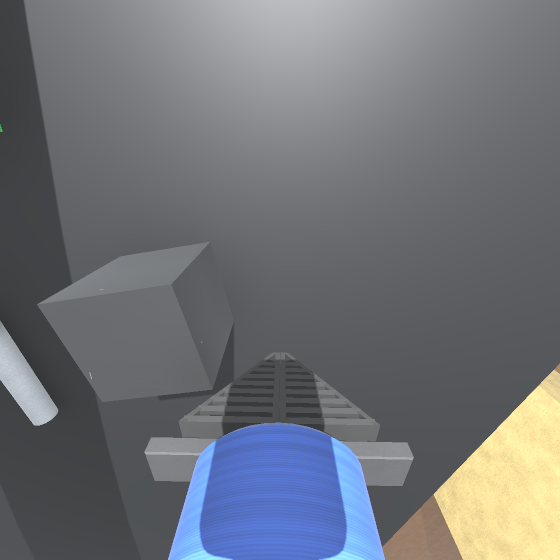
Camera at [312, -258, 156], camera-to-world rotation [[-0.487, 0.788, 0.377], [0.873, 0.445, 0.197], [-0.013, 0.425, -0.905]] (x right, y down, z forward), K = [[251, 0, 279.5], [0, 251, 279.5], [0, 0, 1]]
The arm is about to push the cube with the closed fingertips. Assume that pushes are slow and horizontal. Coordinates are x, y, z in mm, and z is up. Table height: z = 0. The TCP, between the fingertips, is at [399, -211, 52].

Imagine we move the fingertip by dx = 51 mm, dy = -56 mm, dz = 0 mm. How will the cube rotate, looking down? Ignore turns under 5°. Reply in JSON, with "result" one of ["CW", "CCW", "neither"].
{"result": "CW"}

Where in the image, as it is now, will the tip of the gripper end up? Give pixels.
[152, 385]

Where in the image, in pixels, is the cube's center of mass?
[160, 315]

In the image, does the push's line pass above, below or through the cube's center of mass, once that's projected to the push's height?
Below it
